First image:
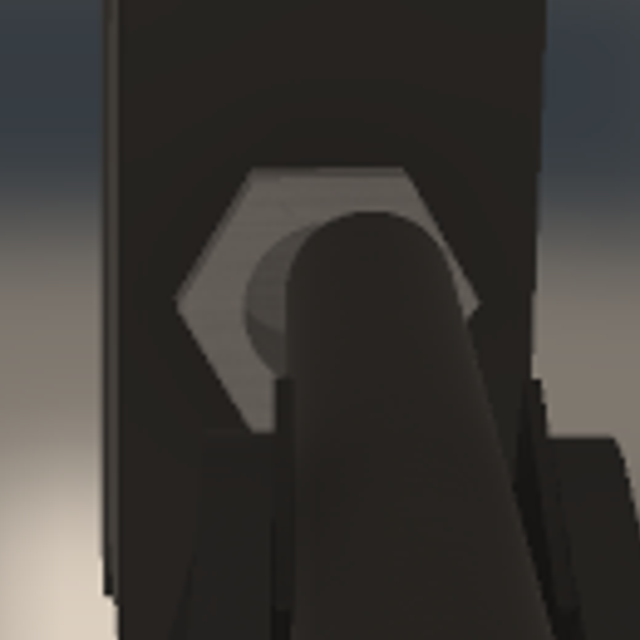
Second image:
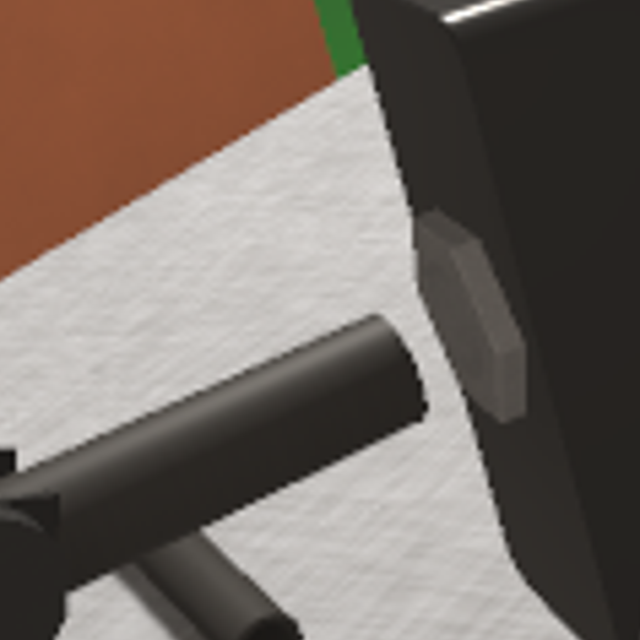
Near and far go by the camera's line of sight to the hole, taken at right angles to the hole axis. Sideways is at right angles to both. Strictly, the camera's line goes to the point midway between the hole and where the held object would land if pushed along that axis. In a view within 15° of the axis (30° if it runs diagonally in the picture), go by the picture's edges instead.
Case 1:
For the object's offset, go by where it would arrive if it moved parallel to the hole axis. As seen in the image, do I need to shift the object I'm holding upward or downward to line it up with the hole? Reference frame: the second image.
upward

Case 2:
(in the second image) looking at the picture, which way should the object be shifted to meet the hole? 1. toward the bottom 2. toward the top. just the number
2

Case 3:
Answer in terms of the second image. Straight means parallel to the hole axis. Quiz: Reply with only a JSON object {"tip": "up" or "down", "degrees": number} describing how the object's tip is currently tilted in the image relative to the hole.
{"tip": "up", "degrees": 3}

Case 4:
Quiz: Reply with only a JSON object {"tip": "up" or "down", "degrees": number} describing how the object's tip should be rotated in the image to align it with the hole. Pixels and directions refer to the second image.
{"tip": "down", "degrees": 3}

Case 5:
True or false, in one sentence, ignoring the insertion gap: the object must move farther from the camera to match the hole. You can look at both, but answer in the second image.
False, it must not move farther from the camera.

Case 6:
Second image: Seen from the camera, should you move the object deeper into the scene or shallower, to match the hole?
Shallower

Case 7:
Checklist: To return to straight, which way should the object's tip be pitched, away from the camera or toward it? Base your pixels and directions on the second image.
The tip should be pitched 6° toward the camera.
